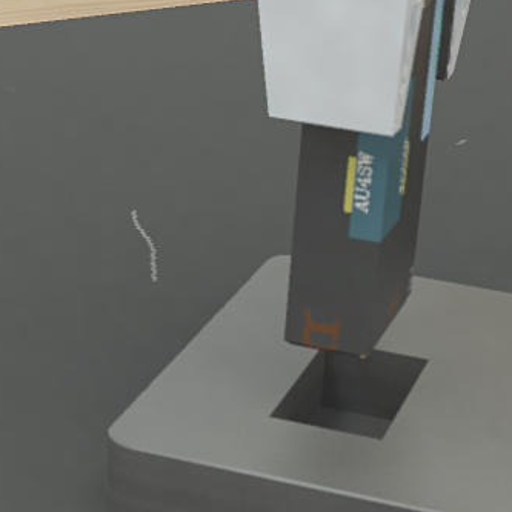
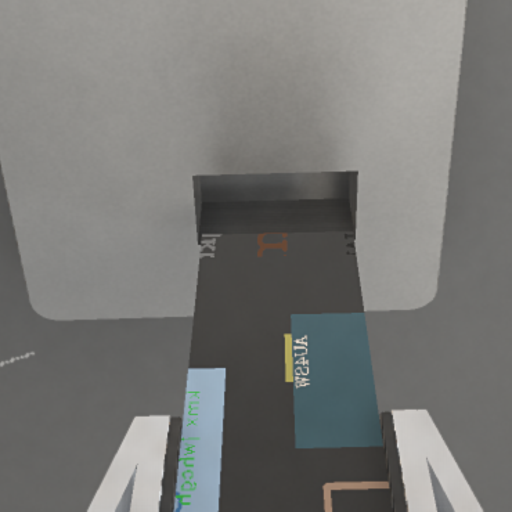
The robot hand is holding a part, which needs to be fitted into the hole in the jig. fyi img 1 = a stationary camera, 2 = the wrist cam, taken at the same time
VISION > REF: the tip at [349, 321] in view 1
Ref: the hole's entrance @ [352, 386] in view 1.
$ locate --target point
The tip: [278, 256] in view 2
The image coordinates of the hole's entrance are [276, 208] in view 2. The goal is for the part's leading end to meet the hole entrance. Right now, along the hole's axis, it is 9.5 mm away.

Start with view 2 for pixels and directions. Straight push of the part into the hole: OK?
Yes. It's lined up and straight, so slide it straight in.

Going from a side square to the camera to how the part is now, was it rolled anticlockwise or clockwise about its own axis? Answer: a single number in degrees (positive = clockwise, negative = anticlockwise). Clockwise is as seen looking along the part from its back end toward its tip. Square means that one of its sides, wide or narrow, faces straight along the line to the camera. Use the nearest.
0
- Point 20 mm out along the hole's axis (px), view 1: [366, 250]
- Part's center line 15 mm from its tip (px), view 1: [359, 216]
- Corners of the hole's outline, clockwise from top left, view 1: [326, 339], [429, 359], [381, 440], [268, 416]
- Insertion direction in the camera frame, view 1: [-0.07, 0.92, 0.38]
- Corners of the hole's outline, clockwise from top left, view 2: [192, 175], [358, 170], [355, 240], [197, 244]
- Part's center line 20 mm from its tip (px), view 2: [280, 367]
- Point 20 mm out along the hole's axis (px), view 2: [279, 303]
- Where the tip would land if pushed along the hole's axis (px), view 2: [276, 214]
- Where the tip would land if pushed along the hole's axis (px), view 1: [343, 385]

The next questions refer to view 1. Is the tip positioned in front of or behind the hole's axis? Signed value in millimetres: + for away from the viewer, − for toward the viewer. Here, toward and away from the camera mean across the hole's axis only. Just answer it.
0.2

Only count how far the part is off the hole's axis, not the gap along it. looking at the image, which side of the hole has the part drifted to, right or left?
left
